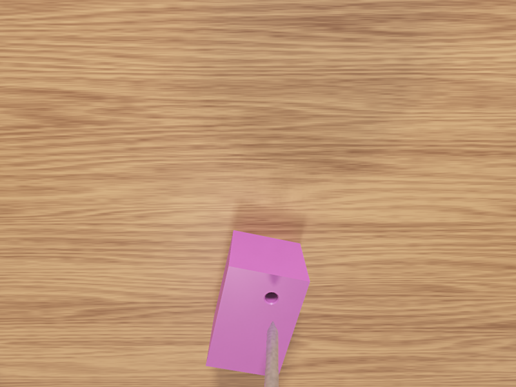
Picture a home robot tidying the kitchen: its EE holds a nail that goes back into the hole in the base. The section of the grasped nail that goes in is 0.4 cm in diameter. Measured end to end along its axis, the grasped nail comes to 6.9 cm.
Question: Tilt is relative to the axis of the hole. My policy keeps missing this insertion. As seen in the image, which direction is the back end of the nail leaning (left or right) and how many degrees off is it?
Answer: Left, 3 degrees
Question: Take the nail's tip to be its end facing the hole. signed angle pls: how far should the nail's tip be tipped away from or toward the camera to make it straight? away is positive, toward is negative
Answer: -7°
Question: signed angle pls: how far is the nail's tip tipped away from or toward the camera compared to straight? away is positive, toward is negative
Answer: +7°
